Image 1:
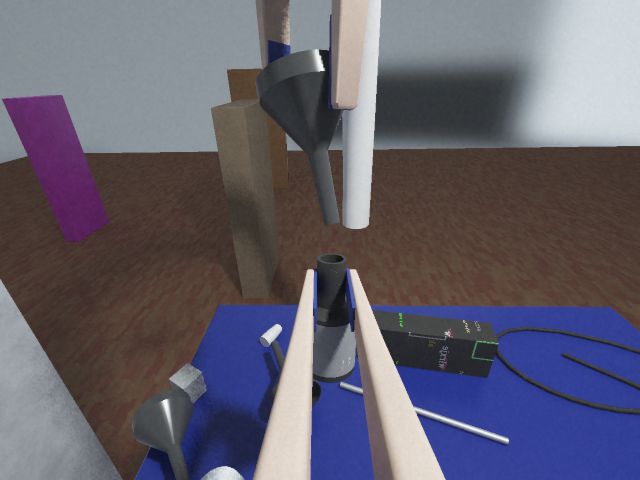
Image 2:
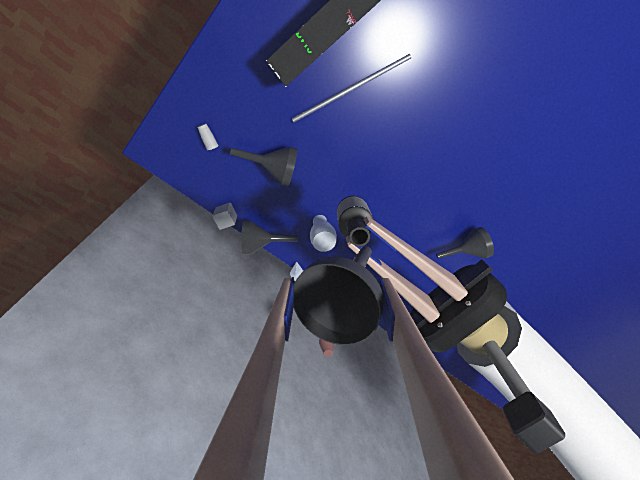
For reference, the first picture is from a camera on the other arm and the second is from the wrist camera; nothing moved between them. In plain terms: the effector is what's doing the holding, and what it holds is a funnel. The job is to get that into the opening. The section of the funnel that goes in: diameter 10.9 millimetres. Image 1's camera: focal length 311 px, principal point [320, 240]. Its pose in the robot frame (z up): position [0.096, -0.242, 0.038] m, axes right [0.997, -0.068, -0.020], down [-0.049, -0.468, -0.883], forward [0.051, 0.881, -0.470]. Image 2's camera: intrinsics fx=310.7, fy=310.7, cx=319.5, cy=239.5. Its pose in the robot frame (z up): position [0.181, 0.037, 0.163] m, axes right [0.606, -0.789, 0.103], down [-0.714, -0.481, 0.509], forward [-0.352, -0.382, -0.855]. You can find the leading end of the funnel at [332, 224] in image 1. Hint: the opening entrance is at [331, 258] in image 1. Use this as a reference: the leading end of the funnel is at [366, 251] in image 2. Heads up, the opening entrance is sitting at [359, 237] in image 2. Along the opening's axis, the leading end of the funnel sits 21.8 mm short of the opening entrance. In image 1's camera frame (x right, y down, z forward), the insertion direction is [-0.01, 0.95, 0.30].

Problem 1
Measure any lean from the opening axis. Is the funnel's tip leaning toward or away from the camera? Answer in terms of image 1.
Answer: It's leaning toward the camera.
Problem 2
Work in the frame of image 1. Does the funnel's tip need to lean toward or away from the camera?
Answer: It needs to lean away from the camera.
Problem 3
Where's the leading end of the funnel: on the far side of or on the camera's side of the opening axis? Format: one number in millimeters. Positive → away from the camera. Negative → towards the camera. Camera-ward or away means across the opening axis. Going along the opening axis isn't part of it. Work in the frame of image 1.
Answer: -4
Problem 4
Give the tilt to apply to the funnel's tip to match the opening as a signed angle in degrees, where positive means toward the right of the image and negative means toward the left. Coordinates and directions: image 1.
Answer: -13°
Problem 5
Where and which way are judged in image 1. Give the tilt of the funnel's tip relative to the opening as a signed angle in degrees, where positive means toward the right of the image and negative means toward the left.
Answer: +13°
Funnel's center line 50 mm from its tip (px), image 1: [313, 133]
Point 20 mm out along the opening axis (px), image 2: [362, 246]
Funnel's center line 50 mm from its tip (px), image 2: [348, 281]
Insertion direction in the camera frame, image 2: [0.01, -0.38, 0.92]
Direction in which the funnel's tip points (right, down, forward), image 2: [0.35, -0.35, 0.87]
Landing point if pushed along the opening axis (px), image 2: [362, 240]
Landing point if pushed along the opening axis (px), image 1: [331, 261]
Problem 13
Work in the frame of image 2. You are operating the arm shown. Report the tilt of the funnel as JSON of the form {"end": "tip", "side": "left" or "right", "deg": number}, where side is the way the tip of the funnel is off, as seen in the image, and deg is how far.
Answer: {"end": "tip", "side": "right", "deg": 18}
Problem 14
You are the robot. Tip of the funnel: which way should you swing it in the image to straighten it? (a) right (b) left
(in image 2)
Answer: b
